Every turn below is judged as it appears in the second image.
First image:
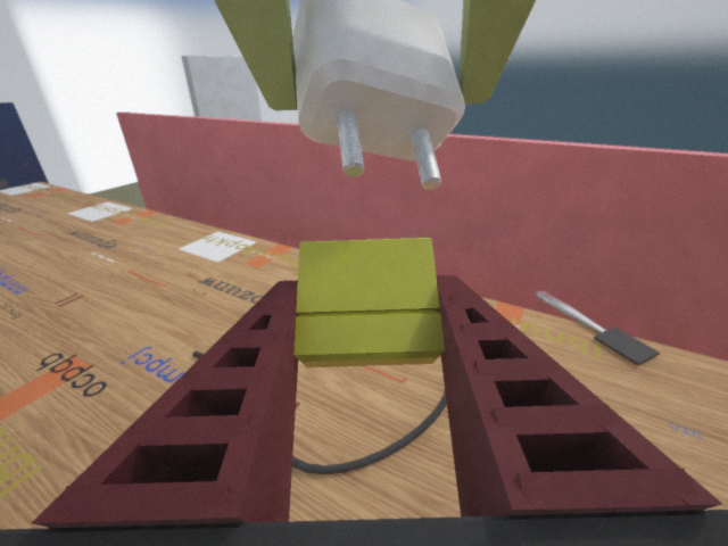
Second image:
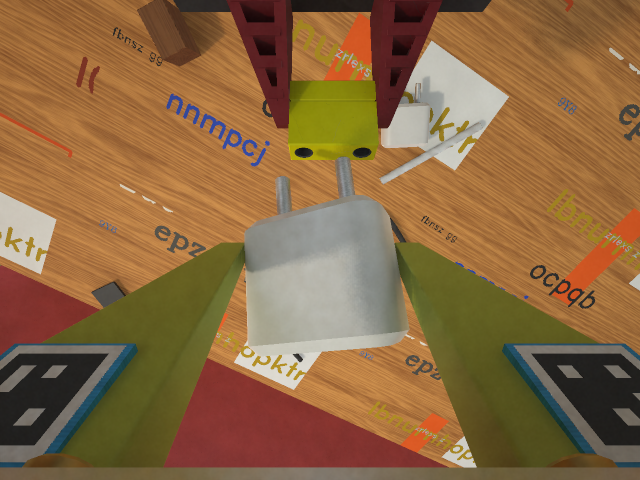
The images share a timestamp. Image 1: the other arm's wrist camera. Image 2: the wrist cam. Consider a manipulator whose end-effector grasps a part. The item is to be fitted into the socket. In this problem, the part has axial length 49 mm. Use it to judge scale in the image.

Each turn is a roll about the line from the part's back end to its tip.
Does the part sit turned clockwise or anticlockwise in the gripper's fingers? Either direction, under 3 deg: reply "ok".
Anticlockwise
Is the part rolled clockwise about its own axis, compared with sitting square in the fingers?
No
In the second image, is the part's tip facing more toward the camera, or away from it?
Away
